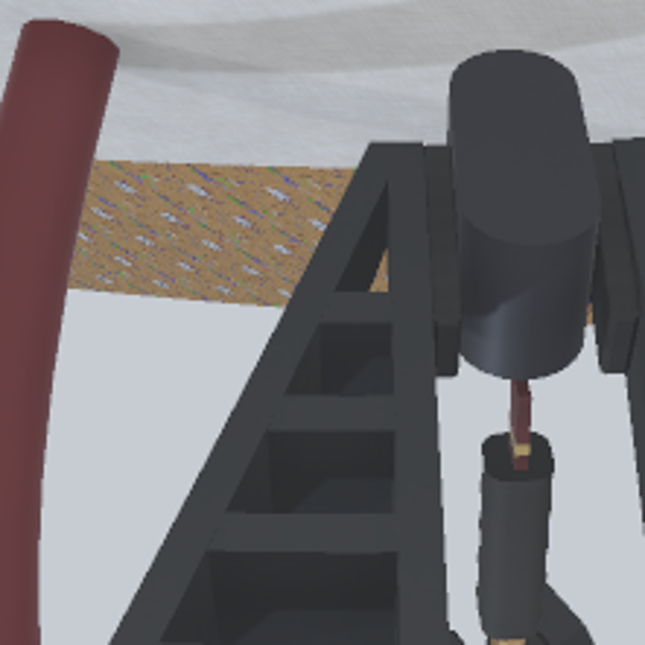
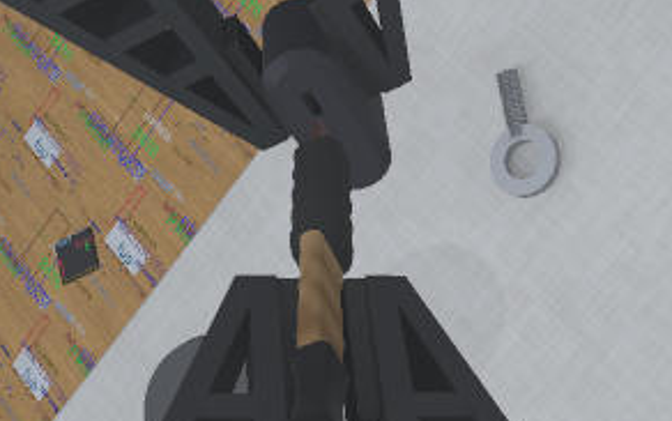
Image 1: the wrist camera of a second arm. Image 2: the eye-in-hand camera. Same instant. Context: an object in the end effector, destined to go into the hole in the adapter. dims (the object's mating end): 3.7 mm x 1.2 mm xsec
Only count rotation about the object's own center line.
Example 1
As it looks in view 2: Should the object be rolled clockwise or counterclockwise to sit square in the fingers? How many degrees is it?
28.2° clockwise
